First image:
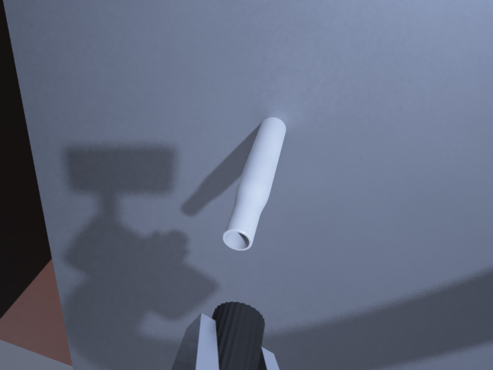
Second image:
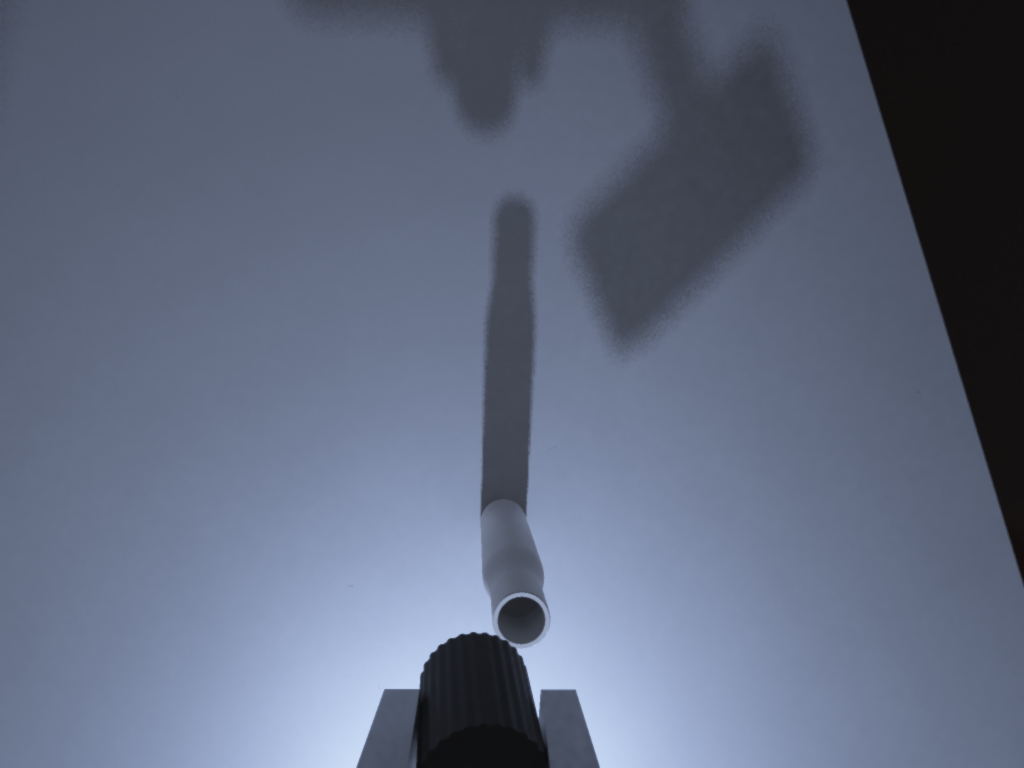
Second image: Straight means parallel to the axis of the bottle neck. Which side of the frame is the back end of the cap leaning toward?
Right
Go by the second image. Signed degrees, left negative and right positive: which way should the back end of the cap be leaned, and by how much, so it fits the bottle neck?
-3°
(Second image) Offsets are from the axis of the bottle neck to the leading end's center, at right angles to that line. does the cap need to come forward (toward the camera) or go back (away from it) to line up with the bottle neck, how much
back, 1.6 mm
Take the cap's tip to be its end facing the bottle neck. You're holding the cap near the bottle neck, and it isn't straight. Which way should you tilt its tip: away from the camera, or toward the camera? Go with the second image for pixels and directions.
away
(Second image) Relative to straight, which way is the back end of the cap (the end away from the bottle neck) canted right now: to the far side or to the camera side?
Far side
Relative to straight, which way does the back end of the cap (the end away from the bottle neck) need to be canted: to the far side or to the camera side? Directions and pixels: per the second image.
Camera side
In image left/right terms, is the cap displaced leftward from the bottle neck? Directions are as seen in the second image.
Yes
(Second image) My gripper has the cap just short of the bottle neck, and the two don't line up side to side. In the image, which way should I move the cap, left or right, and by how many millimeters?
Right, 10.8 mm
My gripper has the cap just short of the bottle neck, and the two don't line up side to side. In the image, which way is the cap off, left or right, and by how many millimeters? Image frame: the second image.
Left, 10.8 mm
